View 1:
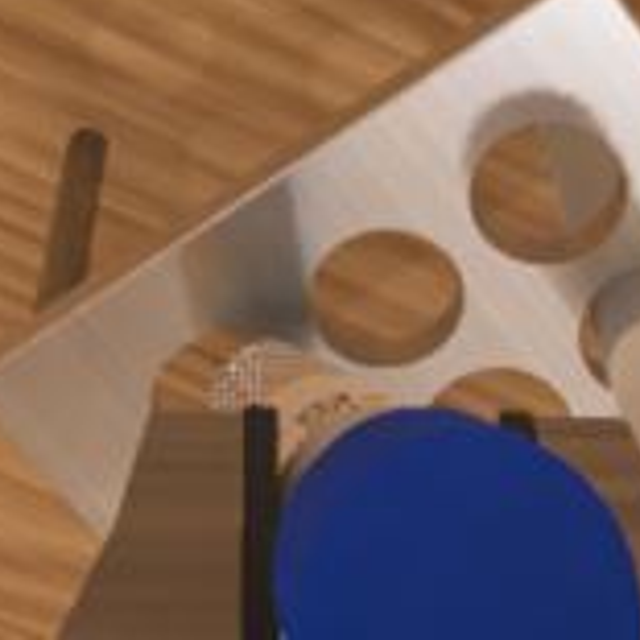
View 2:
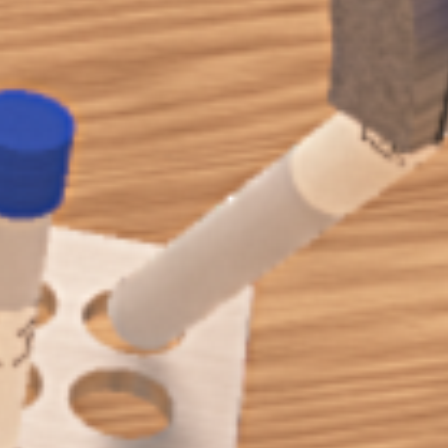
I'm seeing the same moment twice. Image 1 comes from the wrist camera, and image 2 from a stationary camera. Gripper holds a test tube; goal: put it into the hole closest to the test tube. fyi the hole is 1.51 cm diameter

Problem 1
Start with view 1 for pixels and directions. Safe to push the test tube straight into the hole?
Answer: No. Swing the test tube's tail end 3 deg left and 32 deg away from the camera, pivoting on its tip. Move the test tube 3.9 mm left and 3.7 mm away from the camera. Then guide it straight in.
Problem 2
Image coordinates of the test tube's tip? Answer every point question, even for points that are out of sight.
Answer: [270, 404]
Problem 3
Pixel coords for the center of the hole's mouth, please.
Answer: [228, 401]
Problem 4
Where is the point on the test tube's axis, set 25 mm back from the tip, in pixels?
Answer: [292, 428]
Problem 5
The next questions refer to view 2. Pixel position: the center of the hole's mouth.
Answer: [133, 321]
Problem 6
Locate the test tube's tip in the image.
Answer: [139, 316]
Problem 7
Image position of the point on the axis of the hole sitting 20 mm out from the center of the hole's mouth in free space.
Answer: [152, 214]
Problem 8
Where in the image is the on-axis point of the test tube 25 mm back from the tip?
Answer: [224, 252]
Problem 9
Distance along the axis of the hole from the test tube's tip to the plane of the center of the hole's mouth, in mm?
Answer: 5.5 mm
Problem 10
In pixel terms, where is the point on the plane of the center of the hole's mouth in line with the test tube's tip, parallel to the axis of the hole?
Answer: [134, 345]
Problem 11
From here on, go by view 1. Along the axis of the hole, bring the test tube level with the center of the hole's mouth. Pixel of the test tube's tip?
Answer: [269, 368]
